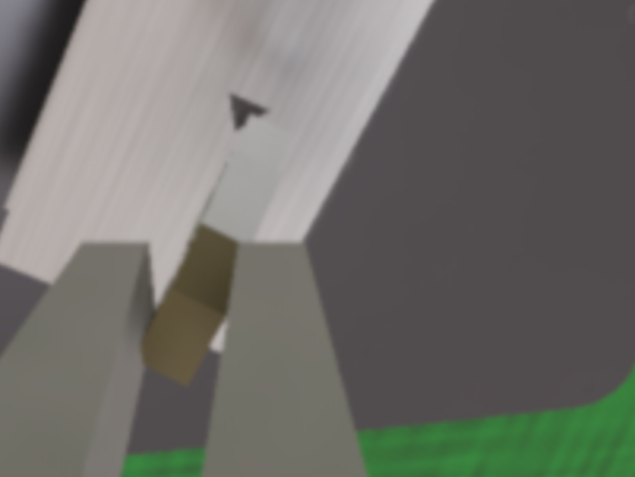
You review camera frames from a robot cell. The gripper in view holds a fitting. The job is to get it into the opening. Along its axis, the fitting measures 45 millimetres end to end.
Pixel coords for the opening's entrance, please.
(244, 111)
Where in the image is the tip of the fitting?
(266, 134)
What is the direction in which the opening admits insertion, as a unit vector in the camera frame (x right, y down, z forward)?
[0.07, -0.45, 0.89]
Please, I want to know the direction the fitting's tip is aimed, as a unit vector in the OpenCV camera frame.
[0.14, -0.42, 0.90]
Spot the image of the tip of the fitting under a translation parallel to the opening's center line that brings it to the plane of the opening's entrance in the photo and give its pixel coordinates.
(275, 97)
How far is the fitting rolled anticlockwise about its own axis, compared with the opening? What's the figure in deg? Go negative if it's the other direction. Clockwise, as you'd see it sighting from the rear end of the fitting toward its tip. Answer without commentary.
-2
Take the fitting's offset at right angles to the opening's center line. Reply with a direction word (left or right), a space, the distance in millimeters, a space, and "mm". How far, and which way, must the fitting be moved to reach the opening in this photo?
left 4 mm
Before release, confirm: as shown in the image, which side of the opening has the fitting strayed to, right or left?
Right
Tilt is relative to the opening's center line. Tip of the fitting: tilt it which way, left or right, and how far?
5° to the left
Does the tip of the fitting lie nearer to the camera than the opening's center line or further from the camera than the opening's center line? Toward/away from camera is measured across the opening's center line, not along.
nearer
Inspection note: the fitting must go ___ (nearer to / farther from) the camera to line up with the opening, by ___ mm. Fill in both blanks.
Farther from, 4 mm
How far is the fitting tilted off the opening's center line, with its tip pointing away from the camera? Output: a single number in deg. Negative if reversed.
+1
